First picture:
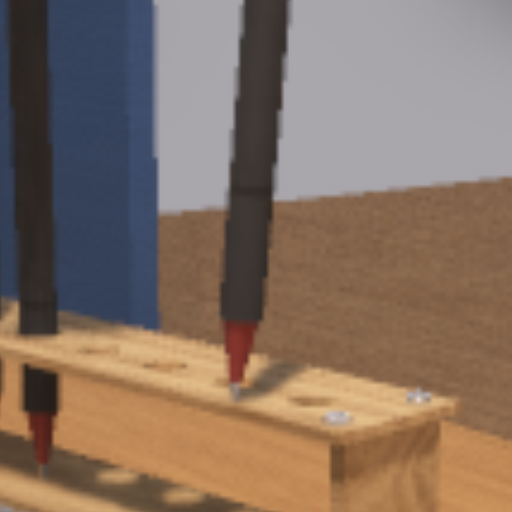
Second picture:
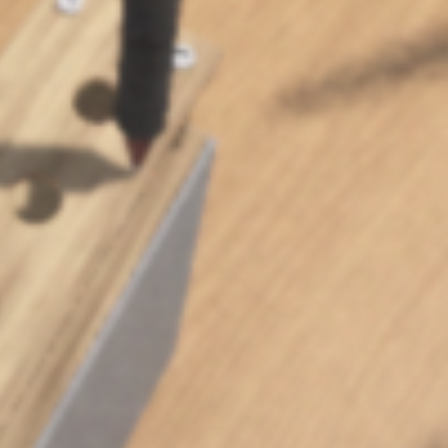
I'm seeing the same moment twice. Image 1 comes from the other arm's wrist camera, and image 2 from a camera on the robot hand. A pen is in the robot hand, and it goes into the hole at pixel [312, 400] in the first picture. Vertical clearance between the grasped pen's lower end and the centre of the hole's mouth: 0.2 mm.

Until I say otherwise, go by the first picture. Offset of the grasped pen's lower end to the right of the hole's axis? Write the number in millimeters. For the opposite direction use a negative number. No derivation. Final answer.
-14.2
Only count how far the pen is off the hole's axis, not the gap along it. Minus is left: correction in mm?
14.2 mm
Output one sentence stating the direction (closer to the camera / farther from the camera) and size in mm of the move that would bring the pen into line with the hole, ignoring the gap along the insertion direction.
Move it 2.4 mm farther from the camera.
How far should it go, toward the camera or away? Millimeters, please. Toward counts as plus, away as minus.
-2.4 mm
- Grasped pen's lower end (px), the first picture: (234, 402)
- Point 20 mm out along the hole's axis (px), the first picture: (313, 291)
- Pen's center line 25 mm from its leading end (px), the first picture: (245, 266)
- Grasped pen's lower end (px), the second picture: (136, 173)
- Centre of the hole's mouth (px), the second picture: (97, 100)
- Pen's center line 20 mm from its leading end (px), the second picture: (142, 102)
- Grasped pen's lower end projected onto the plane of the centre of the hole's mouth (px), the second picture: (135, 174)
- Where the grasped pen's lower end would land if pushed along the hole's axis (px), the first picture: (234, 403)
